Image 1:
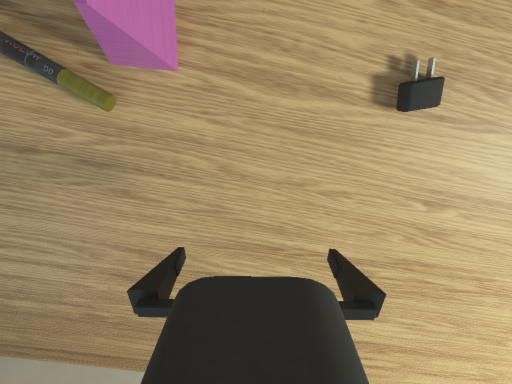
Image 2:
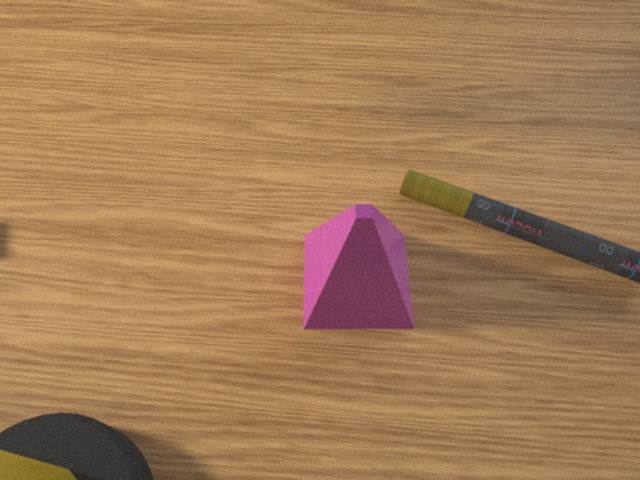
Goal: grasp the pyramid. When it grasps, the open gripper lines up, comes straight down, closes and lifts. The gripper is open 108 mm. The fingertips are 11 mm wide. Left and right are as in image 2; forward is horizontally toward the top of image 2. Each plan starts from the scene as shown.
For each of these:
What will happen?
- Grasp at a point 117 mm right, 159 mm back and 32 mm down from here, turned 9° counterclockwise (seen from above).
It slips out as the fingers close.
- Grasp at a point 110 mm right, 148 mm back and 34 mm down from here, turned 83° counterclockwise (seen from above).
It's held firmly, and lifts cleanly.
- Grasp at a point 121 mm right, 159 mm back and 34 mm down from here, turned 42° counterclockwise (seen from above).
It slips out as the fingers close.
